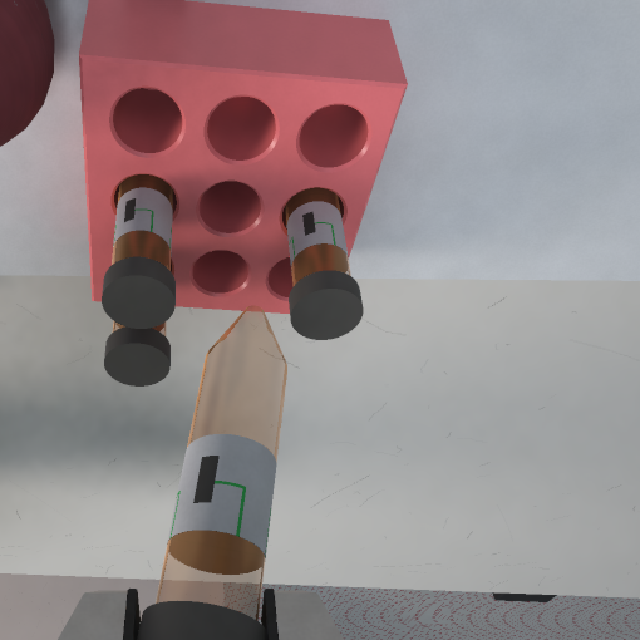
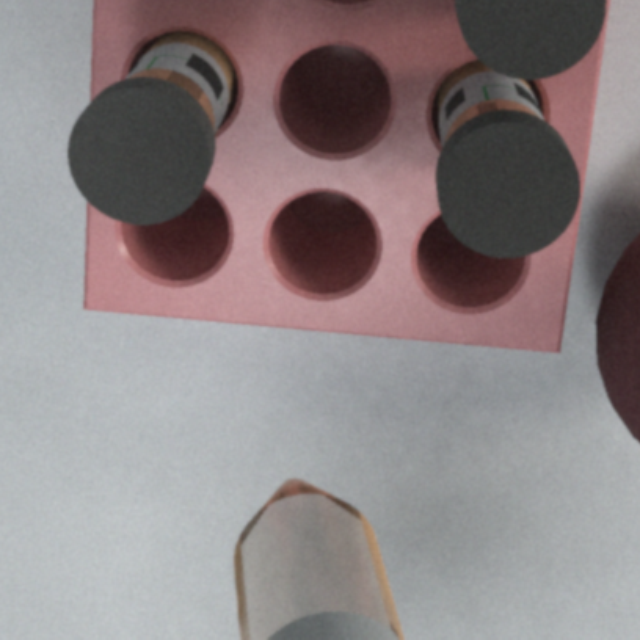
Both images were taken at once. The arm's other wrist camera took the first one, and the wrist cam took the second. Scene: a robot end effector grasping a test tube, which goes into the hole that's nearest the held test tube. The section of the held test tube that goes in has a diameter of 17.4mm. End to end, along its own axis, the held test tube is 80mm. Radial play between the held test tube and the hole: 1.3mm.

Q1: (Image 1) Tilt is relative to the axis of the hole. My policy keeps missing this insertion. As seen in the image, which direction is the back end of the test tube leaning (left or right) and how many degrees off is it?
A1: Left, 9.0 degrees

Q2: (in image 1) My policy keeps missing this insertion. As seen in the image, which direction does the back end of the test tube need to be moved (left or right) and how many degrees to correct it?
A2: Right, 9.0 degrees

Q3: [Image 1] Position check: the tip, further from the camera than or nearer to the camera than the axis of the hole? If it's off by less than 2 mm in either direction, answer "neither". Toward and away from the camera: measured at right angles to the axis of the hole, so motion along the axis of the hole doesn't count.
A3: nearer

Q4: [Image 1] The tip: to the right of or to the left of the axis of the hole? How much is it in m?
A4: right, 0.001 m

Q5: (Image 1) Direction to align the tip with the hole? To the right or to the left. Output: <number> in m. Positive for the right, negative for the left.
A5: -0.001

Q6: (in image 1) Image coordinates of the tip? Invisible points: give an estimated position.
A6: (254,312)

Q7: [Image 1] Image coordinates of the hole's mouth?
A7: (241,131)

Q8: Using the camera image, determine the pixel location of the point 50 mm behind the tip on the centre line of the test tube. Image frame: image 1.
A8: (222,509)

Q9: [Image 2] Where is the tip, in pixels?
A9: (294,492)

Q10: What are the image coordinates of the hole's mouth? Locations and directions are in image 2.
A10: (322,245)

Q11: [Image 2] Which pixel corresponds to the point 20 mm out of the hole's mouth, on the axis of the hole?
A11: (317,285)

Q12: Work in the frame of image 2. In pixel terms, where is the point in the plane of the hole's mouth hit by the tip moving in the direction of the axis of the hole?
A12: (322,275)

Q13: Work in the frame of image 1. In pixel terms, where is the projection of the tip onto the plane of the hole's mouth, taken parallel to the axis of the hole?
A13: (242,112)
